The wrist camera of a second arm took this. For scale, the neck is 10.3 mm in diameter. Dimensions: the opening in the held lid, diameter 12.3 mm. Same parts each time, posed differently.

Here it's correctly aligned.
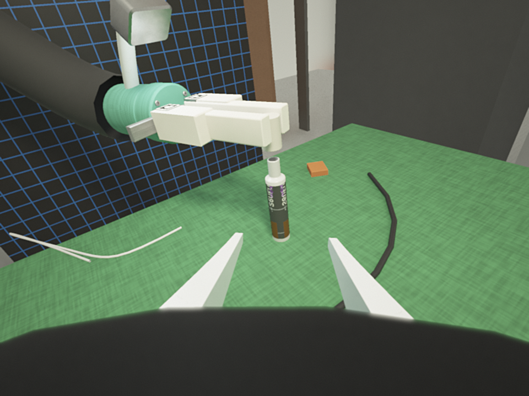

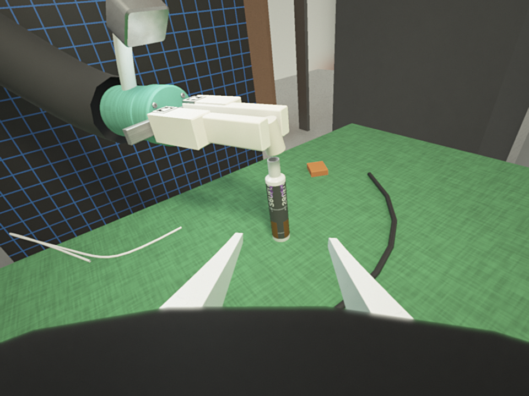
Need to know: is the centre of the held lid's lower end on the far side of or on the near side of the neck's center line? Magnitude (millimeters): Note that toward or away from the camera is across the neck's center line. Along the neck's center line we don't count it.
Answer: 4 mm to the near side

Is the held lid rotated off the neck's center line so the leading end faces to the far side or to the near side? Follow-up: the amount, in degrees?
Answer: 3 degrees to the far side

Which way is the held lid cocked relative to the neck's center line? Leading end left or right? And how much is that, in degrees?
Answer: 12 degrees right
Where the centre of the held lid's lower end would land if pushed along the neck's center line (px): [276, 161]

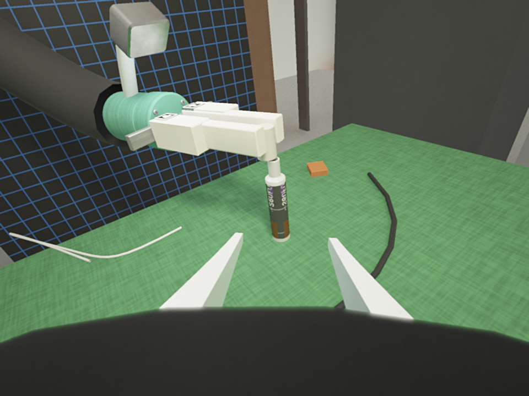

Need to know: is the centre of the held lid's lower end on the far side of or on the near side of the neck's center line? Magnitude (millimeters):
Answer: 1 mm to the far side

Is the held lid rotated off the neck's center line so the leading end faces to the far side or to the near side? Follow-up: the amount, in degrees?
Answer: 2 degrees to the near side

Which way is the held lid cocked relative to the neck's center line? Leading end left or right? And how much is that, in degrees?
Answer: 0 degrees
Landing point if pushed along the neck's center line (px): [267, 159]

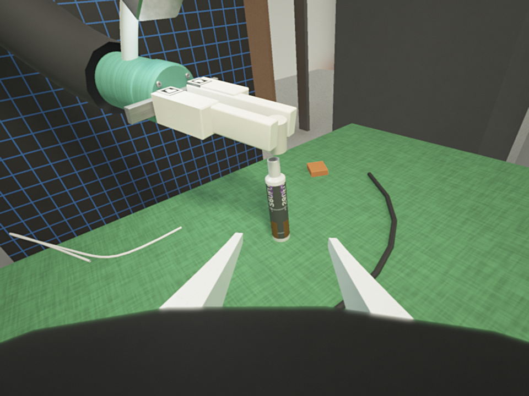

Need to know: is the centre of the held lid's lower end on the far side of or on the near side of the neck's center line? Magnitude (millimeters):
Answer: 0 mm

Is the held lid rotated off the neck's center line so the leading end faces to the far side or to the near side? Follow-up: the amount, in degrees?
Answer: 10 degrees to the far side

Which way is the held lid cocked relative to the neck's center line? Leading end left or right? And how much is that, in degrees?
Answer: 3 degrees left
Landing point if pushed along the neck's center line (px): [277, 158]

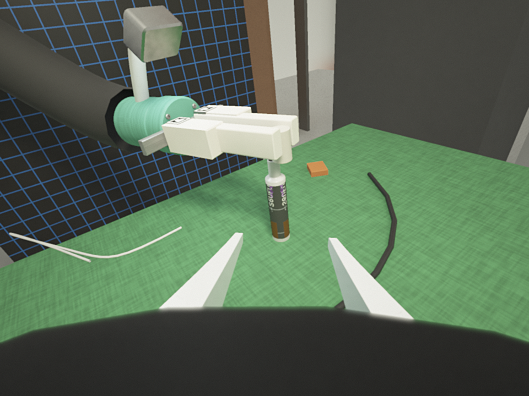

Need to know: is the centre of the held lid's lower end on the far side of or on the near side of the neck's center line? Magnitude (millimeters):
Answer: 3 mm to the near side

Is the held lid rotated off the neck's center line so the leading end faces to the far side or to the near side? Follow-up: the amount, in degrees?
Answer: 1 degree to the near side

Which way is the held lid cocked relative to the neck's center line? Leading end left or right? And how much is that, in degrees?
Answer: 1 degree right
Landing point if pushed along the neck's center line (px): [282, 159]

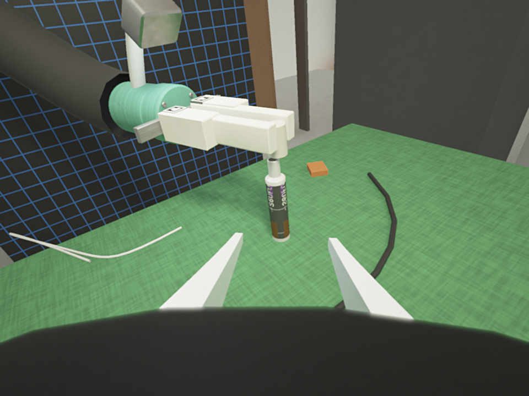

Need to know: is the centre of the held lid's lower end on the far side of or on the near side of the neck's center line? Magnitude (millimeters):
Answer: 2 mm to the far side

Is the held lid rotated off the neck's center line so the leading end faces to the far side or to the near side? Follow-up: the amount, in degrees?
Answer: 1 degree to the far side

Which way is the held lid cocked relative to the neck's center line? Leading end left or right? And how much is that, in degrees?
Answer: 1 degree right
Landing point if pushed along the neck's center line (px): [278, 157]

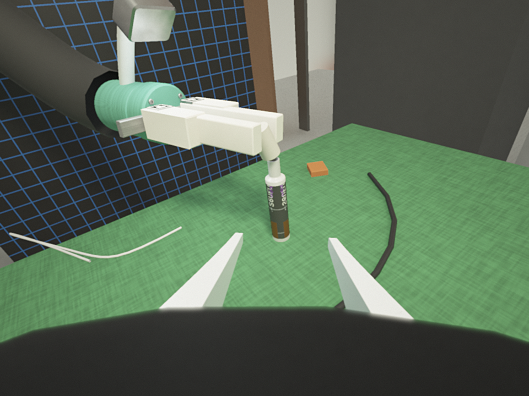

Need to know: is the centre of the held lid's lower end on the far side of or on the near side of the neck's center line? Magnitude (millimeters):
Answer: 1 mm to the near side

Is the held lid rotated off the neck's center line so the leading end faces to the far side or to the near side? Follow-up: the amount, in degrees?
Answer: 9 degrees to the far side

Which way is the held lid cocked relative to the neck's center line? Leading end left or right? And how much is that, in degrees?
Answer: 17 degrees right
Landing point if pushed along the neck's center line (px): [271, 160]

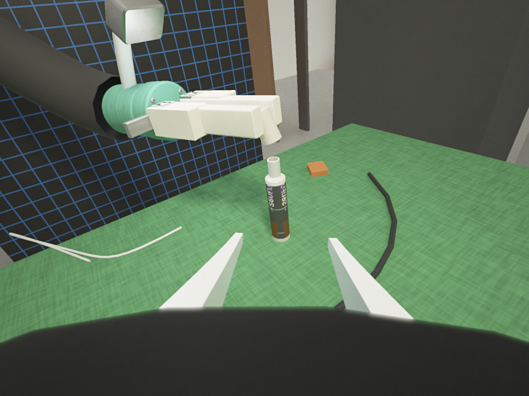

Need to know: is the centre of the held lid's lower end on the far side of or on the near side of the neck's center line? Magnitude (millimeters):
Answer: 5 mm to the far side

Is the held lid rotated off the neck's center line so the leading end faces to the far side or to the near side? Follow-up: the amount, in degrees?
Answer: 8 degrees to the near side

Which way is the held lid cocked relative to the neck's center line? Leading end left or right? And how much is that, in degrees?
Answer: 19 degrees right
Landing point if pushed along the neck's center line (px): [274, 156]
